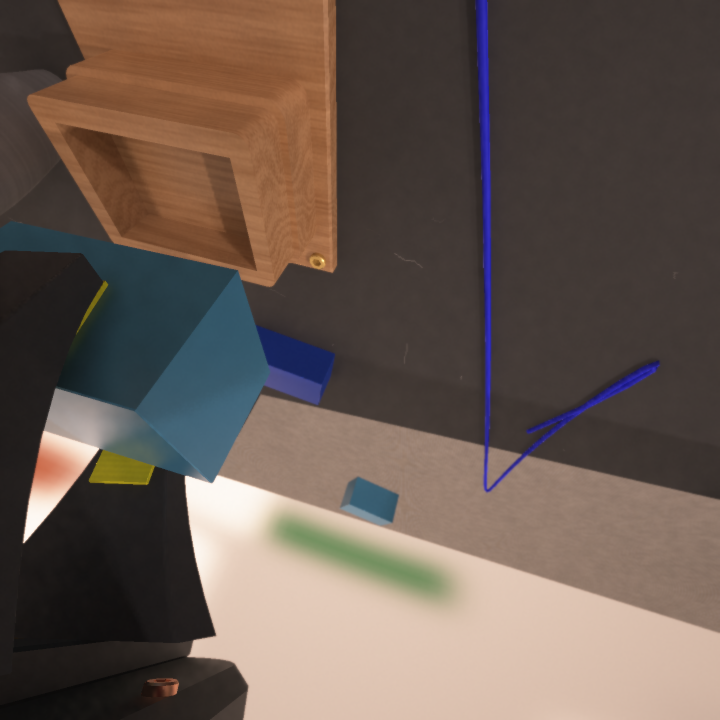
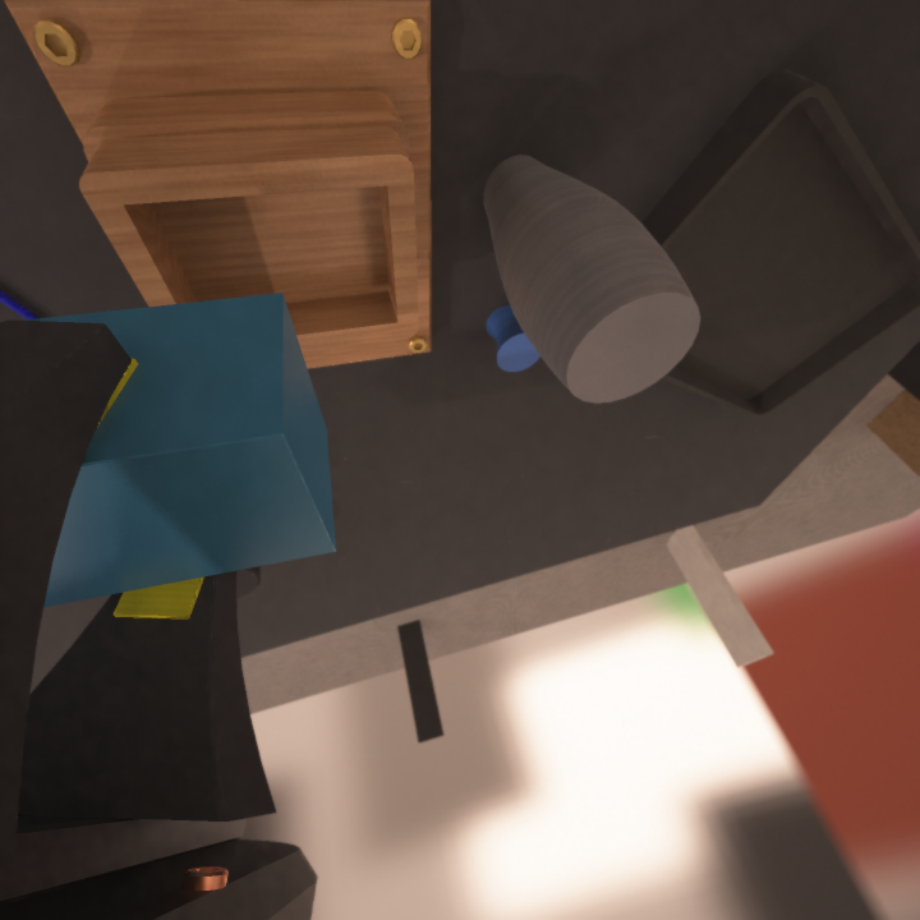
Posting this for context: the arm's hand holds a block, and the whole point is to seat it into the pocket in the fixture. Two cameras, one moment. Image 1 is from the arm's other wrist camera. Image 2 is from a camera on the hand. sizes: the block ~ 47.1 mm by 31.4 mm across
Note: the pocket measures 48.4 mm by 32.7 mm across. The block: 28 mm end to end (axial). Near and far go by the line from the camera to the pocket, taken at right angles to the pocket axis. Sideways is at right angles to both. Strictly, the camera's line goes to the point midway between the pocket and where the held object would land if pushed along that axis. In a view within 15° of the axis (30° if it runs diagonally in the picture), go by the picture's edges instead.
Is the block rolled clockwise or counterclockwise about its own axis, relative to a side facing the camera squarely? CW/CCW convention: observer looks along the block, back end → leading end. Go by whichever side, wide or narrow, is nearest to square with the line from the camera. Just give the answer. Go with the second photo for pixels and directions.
Counterclockwise
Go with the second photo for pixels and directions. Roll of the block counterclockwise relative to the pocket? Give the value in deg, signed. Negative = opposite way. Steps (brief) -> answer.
Across its leading end, its midline runs from [11, 410] to [308, 371]
Matched to the pocket, that would run from [9, 408] to [308, 372]
So it's rolled about 1° counterclockwise
Answer: 1
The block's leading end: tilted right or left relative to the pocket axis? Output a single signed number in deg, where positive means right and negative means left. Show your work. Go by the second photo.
Leading end at [166, 389]
20 mm back along its center line: [146, 486]
If it were straight, that would be at [151, 486]
The difference has a component of 5.0 px left
At about 8.29 px/mm, that's 5.0 / 8.29 = 0.6 mm
Its back end leans asin(0.6 / 20) = 2° that way, so its leading end points right
Answer: 2
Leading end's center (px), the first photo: [157, 305]
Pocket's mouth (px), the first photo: [166, 204]
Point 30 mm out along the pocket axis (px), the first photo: [86, 272]
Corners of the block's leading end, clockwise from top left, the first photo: [12, 220], [238, 269], [270, 371], [104, 328]
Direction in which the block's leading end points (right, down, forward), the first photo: [0.27, -0.78, 0.56]
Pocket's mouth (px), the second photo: [284, 274]
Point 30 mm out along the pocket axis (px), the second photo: [291, 364]
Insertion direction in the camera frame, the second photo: [-0.25, -0.79, 0.56]
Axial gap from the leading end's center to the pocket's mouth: 33.1 mm
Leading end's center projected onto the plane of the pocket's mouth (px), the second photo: [184, 280]
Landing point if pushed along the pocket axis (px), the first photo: [233, 222]
